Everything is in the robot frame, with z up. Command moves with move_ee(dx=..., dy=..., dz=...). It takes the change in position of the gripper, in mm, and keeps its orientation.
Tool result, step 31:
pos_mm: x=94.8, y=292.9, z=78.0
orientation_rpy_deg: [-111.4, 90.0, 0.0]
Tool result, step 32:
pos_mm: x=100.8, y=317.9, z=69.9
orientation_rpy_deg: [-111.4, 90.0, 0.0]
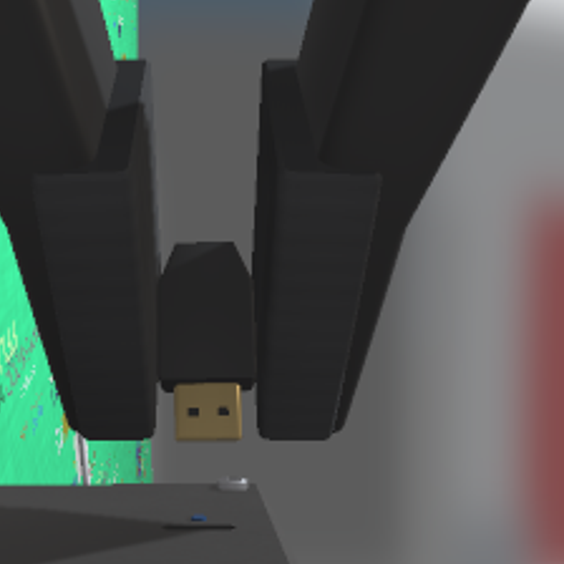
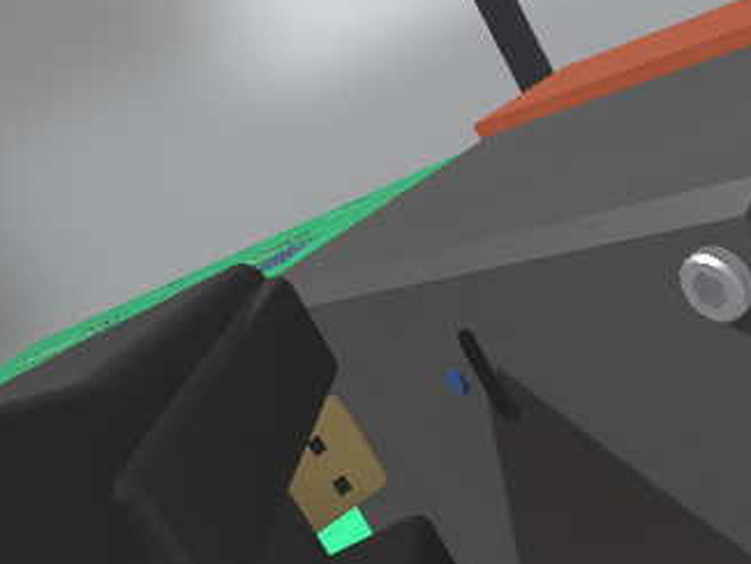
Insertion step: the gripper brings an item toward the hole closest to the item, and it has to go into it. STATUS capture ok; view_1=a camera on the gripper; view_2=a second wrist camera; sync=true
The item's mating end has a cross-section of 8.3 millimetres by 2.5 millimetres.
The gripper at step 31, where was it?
x=94.8, y=292.9, z=78.0
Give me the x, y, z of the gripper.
x=100.8, y=317.9, z=69.9
